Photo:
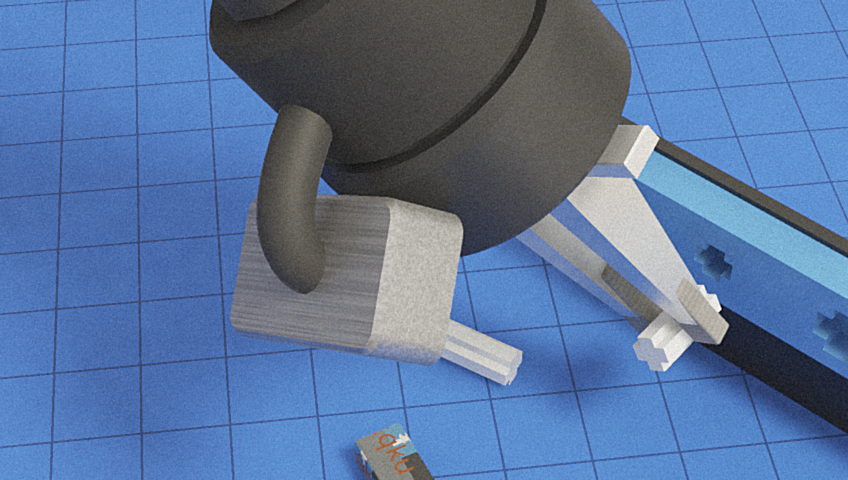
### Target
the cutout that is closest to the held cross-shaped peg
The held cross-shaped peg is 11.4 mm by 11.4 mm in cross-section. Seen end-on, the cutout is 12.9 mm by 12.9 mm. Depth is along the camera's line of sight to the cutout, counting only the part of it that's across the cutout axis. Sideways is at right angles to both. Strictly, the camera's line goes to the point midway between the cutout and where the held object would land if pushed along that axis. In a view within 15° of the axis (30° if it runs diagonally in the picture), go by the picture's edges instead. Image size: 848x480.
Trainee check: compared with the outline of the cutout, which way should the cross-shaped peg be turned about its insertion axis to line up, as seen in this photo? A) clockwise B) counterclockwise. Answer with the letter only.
A
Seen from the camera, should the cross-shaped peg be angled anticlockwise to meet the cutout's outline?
No
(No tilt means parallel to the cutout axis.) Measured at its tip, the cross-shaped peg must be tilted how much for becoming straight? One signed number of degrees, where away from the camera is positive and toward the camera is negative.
-2°
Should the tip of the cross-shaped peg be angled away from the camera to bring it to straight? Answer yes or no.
no
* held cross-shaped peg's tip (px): (702, 300)
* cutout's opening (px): (713, 262)
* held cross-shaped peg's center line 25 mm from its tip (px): (655, 349)
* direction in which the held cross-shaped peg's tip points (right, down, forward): [0.64, -0.54, 0.55]
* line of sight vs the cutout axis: 51°
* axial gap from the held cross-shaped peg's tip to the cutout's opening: 12.6 mm
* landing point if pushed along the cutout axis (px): (726, 277)
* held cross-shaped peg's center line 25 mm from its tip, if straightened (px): (653, 350)
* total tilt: 2°
